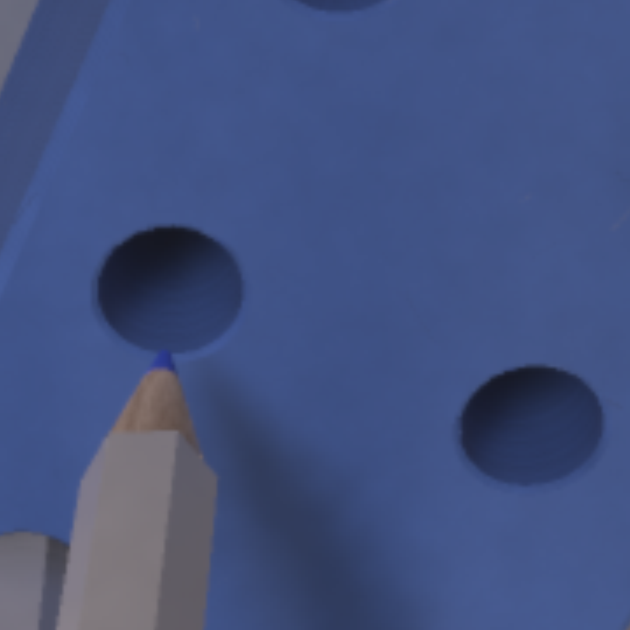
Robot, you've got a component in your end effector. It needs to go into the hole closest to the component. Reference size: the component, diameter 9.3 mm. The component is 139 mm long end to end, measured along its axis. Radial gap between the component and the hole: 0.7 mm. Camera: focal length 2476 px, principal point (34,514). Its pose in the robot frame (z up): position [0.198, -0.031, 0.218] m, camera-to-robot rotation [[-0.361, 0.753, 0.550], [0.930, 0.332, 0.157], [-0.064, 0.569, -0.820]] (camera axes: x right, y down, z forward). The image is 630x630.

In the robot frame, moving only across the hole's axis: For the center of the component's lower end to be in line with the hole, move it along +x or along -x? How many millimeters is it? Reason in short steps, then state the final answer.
Move right ≈ 0.2 mm, along [-0.36, 0.93, 0.00]
Move to the far side ≈ -1.6 mm, along [0.93, 0.36, 0.00]
x: 0.2 × -0.36 + -1.6 × 0.93 = -1.6 mm
Final answer: -x, 1.6 mm
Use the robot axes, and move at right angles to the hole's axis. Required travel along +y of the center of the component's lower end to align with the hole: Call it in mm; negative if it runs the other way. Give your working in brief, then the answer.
Move right ≈ 0.2 mm, along [-0.36, 0.93, 0.00]
Move to the far side ≈ -1.6 mm, along [0.93, 0.36, 0.00]
y: 0.2 × 0.93 + -1.6 × 0.36 = -0.4 mm
Final answer: -0.4
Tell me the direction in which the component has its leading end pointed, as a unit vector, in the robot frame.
[-0.09, 0.02, -1.00]
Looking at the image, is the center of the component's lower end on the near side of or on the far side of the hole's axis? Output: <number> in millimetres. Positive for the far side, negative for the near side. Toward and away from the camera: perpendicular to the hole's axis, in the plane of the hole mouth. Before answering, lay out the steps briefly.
Leading end at (164,355), hole at (170,294)
Gap along the axis ≈ 6.1 mm
Pushed straight in, it lands at (166,313)
Its miss has a component of 18.6 px to the far side
Scale that way ≈ 11.79 px/mm
Offset = 18.6 / 11.79 = 1.6 mm
Final answer: +1.6
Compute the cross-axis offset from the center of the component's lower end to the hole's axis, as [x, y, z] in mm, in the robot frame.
[-1.6, -0.4, 0.0]
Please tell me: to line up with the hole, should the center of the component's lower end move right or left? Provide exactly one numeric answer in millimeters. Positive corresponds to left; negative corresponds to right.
-0.2
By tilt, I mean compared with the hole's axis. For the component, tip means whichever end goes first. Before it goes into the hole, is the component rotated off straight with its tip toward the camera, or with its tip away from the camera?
It's rotated with its tip toward the camera.
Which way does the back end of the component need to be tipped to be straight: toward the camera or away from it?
The back end needs to be tipped toward the camera.
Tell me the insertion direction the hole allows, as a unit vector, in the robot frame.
[0.00, 0.00, -1.00]
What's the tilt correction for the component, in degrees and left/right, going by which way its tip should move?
3° left
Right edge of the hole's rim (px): (243,297)
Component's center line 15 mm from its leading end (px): (148,484)
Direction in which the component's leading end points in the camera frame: [0.11, -0.63, 0.77]
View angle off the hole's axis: 30°
